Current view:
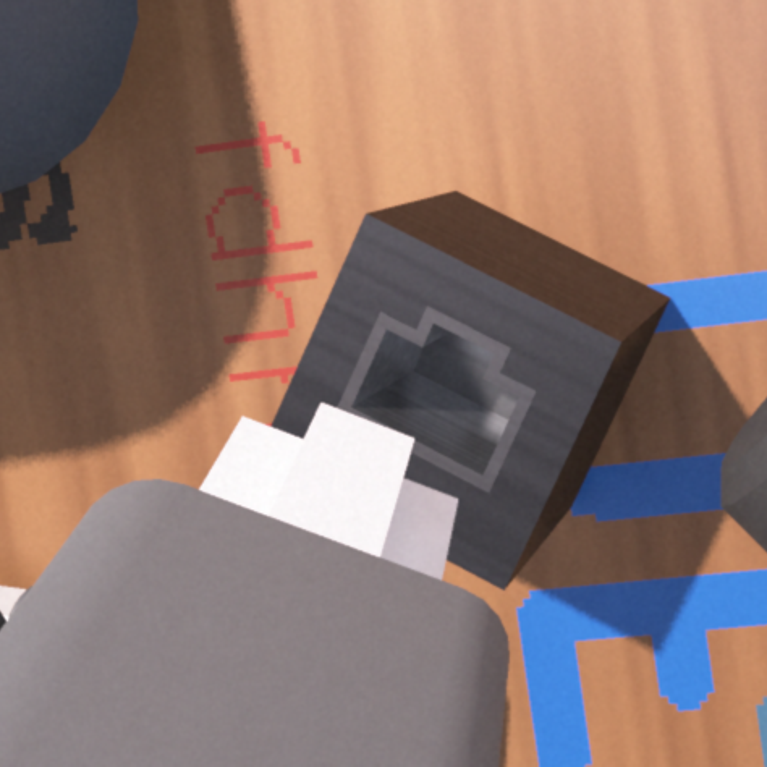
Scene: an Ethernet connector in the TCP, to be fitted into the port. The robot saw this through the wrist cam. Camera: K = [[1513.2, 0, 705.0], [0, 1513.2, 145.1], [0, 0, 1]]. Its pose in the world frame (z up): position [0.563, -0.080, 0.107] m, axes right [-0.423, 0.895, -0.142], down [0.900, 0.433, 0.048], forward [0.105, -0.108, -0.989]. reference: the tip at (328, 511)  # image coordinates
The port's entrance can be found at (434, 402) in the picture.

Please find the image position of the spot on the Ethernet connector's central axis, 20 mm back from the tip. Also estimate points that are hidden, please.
(238, 745)
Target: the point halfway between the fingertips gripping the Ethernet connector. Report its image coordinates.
(240, 744)
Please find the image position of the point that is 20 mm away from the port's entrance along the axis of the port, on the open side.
(340, 466)
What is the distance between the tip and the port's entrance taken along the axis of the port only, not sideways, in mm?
43.4 mm
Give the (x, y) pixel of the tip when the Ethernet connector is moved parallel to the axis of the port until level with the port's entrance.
(540, 354)
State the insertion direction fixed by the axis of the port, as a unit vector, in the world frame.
[0.00, 0.00, -1.00]
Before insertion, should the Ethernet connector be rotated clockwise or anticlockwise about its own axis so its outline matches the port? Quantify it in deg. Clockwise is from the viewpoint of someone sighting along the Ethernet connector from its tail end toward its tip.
clockwise, 0.5 deg
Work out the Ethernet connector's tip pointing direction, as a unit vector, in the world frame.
[-0.06, -0.26, -0.96]
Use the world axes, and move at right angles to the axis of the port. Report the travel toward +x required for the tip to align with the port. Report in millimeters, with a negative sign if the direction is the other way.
+7.4
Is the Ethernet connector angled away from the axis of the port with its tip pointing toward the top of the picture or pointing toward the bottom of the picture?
up
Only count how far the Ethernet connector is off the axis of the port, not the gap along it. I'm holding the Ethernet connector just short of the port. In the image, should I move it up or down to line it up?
down
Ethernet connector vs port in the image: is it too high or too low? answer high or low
high
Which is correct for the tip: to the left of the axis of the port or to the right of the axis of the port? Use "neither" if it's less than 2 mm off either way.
right
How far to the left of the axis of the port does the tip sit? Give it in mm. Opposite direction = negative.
-8.7
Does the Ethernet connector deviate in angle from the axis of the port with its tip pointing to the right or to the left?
left
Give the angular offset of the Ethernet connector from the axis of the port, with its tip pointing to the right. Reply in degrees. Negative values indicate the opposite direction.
-12.1
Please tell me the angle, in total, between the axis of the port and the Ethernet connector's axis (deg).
15.4 deg
